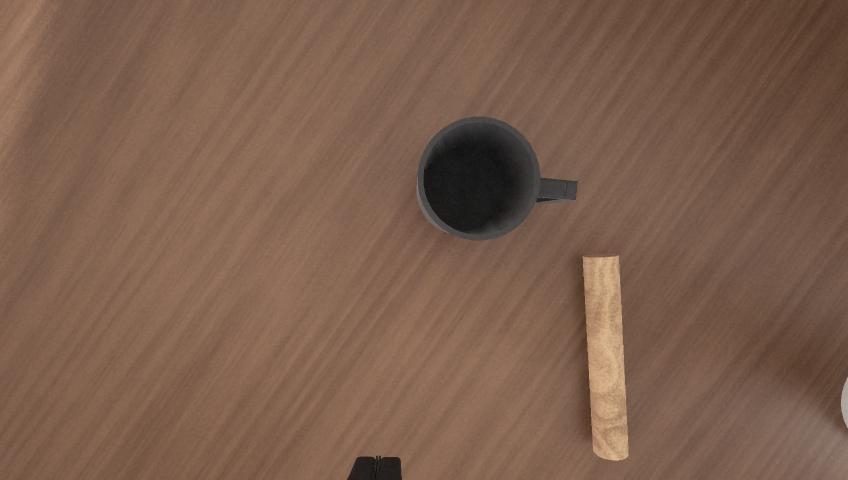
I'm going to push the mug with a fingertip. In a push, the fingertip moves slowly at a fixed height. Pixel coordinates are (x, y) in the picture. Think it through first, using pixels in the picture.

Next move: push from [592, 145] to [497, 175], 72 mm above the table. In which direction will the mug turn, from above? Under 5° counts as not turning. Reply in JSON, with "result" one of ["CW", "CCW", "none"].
Center of mass: [476, 186]
Looking along the push, its line passes 2 mm right of the center of mass.
That leaves almost no lever to turn it.
Answer: {"result": "none"}
